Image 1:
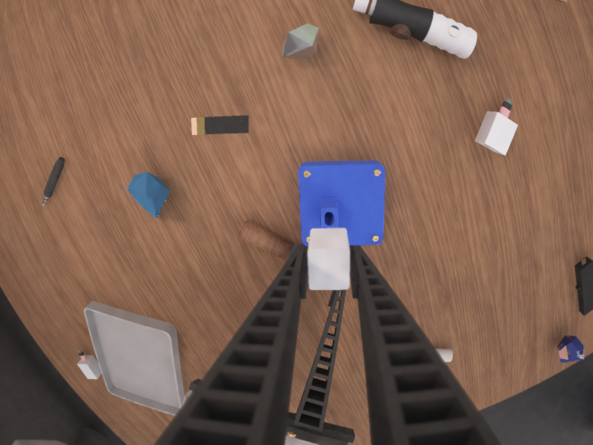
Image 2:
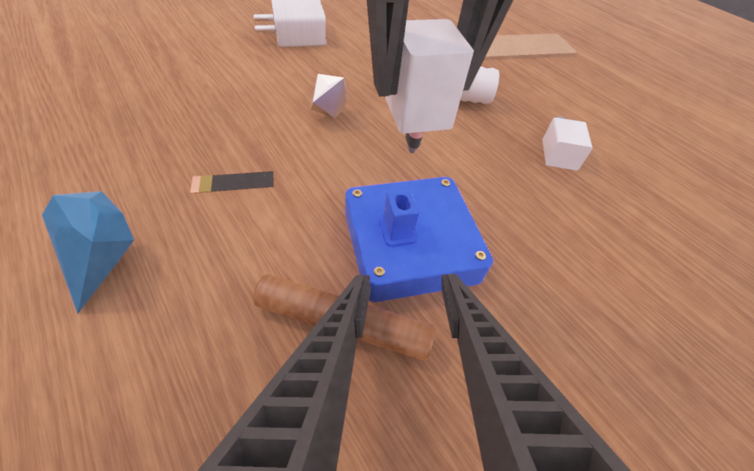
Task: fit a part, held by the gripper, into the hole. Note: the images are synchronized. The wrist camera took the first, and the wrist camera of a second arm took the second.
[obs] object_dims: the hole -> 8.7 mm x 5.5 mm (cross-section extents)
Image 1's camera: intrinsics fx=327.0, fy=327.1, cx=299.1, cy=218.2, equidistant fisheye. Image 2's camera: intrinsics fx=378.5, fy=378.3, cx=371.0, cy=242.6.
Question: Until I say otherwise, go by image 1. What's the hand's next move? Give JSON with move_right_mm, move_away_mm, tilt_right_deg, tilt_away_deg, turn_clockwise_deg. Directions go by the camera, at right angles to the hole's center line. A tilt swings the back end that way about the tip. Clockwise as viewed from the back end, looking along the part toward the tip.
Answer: {"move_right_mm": 0.4, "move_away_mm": 0.0, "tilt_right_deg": 0, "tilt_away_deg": 0, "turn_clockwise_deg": 0}

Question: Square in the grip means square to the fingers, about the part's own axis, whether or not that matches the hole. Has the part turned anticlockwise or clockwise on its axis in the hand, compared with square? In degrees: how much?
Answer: 0°
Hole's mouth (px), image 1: [329, 218]
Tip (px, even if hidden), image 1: [328, 235]
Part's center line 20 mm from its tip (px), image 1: [328, 251]
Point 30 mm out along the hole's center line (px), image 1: [329, 237]
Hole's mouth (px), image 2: [402, 201]
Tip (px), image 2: [411, 150]
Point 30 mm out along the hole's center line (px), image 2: [413, 141]
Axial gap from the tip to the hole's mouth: 26.3 mm
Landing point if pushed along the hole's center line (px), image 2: [401, 201]
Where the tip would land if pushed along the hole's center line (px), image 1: [328, 218]

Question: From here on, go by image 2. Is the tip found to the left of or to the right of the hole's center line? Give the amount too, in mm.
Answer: 0.4 mm left
